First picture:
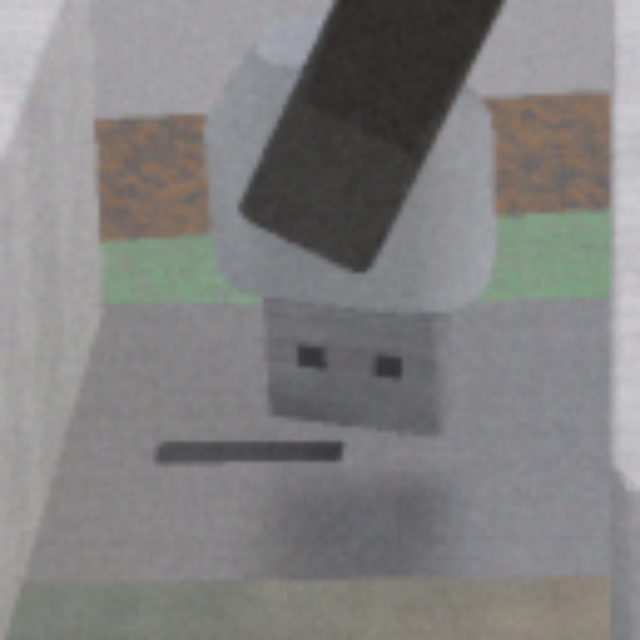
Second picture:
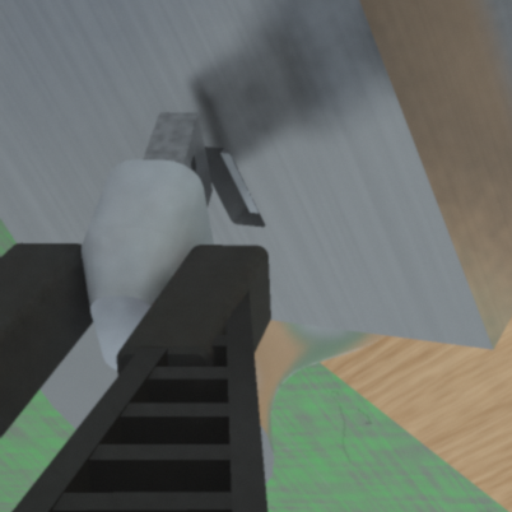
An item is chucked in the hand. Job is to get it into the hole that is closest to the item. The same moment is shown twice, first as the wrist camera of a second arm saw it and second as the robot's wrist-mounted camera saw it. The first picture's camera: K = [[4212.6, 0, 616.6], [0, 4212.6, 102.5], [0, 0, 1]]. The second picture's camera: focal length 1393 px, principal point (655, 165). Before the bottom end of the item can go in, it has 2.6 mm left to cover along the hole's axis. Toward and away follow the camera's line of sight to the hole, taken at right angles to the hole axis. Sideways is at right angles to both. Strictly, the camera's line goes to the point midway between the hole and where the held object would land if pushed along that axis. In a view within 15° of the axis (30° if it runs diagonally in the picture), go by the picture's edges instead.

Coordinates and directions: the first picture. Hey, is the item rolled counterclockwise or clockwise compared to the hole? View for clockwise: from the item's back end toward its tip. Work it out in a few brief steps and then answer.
Across its tip, its midline runs from (277, 398) to (448, 420)
Matched to the hole, that would run from (274, 412) to (450, 406)
So it's rolled about 15° clockwise
So: Clockwise
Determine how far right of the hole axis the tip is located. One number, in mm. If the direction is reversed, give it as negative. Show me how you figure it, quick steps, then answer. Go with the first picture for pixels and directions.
Tip at (362, 409), hole at (249, 451)
Gap along the axis ≈ 2.6 mm
Pushed straight in, it lands at (362, 446)
Its miss has a component of 113.4 px right
Scale that way ≈ 14.78 px/mm
Offset = 113.4 / 14.78 = 7.7 mm
So: 7.7
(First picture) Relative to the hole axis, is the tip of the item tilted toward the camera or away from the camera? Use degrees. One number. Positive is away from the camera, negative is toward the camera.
22
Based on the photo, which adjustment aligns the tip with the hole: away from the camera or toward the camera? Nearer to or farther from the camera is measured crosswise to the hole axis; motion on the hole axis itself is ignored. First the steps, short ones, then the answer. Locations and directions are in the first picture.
The first picture: tip at (362, 409), hole at (249, 451)
The second picture: tip at (186, 151), hole at (230, 187)
Let g be the gap along the axis, d the offset away from the first picture's camera, and s the offset to the right in the first picture
s ≈ 7.7 mm
In the first picture it looks 2.7 mm out along the axis: 0.96 g + 0.27 d = 2.7
In the second picture it looks -6.4 mm across the axis (right is positive): -0.64 d - 0.77 s = -6.4
Solving: g = 2.6 mm, d = 0.7 mm
So: Toward
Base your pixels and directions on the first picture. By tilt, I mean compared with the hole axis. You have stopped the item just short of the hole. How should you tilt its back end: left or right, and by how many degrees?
Right, 2°
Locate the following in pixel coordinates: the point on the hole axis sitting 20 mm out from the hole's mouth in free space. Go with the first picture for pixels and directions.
(244, 162)
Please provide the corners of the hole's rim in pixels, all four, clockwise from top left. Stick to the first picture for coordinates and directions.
(157, 442), (344, 440), (342, 461), (153, 463)
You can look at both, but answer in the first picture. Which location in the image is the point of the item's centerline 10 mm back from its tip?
(356, 290)
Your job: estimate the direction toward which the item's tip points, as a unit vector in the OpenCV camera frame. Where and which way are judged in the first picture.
[0.01, 0.84, 0.55]
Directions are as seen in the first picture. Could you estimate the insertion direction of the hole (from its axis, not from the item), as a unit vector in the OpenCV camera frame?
[0.00, 0.98, 0.19]
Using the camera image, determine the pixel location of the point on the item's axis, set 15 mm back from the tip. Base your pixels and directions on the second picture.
(159, 238)
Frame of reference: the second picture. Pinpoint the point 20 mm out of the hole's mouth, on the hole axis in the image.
(134, 304)
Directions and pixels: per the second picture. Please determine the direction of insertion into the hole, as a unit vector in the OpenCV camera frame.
[0.33, -0.64, 0.69]
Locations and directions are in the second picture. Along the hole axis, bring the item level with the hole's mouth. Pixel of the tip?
(198, 138)
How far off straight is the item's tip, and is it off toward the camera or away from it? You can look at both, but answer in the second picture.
17°, away from the camera
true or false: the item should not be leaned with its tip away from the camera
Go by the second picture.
true
